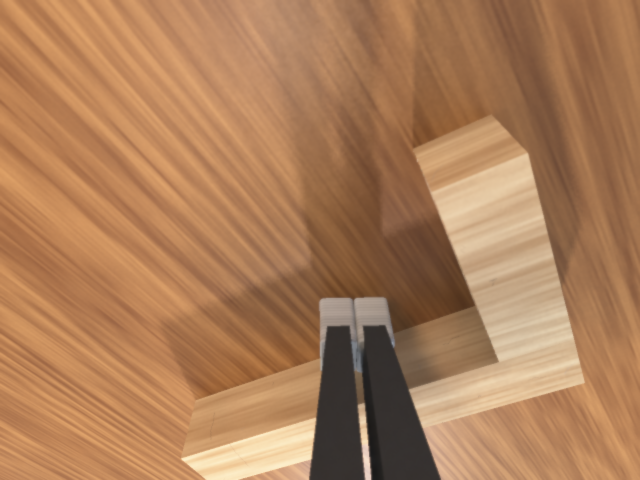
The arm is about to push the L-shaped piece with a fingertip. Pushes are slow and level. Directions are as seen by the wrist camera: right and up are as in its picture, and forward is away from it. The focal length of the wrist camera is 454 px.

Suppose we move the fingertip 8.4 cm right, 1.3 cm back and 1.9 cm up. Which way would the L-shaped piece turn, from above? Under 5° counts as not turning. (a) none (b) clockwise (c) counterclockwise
b

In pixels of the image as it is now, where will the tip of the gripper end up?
(639, 254)

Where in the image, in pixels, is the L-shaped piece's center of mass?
(399, 353)
